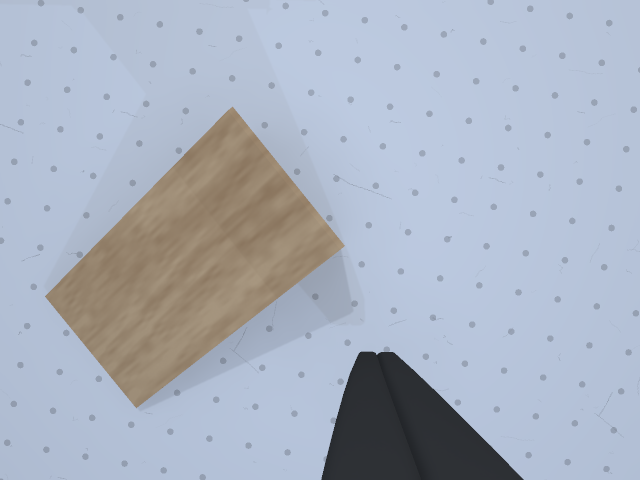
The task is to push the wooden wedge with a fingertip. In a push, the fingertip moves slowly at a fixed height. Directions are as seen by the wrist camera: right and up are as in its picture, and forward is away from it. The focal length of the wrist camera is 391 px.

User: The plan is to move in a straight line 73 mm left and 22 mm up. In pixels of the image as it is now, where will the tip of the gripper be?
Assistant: (184, 307)

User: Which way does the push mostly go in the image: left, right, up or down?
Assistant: left

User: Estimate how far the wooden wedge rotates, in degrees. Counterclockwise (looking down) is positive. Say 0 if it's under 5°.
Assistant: -29

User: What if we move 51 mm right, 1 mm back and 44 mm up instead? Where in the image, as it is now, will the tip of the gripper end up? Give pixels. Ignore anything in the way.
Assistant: (511, 248)

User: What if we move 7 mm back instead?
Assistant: (379, 370)

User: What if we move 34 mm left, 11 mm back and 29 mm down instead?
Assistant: (284, 456)

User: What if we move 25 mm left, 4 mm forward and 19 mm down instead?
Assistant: (309, 410)

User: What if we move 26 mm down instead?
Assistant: (376, 431)
